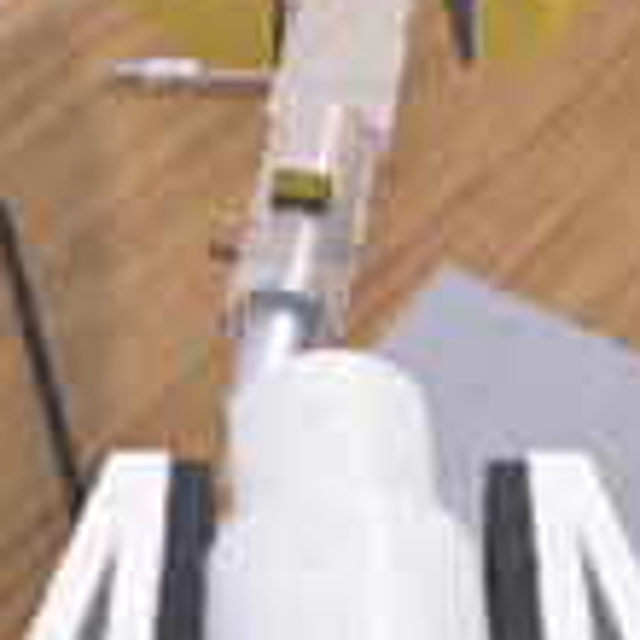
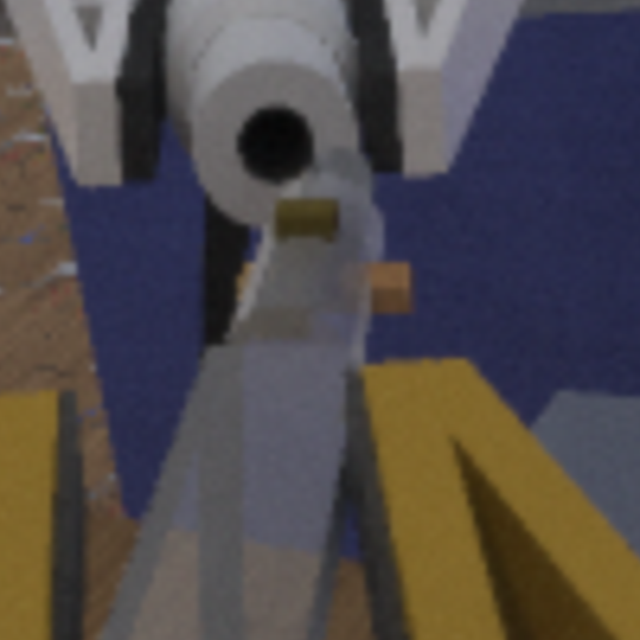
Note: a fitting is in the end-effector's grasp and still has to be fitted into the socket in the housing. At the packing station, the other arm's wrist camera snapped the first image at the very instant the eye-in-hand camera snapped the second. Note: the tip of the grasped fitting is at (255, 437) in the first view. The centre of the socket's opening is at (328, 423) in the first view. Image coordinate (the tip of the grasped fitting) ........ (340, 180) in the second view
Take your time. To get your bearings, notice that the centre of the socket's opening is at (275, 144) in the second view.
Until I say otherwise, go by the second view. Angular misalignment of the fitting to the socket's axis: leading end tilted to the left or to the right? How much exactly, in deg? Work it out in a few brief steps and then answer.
Leading end at (340, 180)
30 mm back along its center line: (273, 427)
If it were straight, that would be at (407, 429)
The difference has a component of 130.2 px to the left
At about 22.69 px/mm, that's 130.2 / 22.69 = 5.7 mm
Its back end leans asin(5.7 / 30) = 11° that way, so its leading end points to the right
=> 11° right

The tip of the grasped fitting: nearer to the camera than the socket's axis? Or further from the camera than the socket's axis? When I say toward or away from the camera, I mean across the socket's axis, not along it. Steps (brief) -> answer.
The second view: leading end at (340, 180), socket at (275, 144)
The first view: leading end at (255, 437), socket at (328, 423)
Let g be the gap along the axis, d the offset away from the second view's camera, and s the offset to the right in the second view
s ≈ 3.3 mm
In the second view it looks 2.6 mm out along the axis: 0.33 g + 0.94 d - 0.04 s = 2.6
In the first view it looks -0.4 mm out along the axis: 0.71 g - 0.69 d + 0.16 s = -0.4
Solving: g = 1.1 mm, d = 2.5 mm
=> Further

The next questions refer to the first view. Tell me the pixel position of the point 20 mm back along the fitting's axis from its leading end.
(312, 190)

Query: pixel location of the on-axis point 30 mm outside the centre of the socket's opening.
(300, 72)

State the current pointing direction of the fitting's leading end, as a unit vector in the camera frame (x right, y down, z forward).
[-0.13, 0.59, -0.80]

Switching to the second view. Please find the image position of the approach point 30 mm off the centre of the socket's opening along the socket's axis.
(319, 379)

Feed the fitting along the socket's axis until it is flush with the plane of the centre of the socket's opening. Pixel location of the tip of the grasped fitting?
(339, 173)

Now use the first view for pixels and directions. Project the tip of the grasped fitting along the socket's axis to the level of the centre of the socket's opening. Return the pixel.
(256, 453)
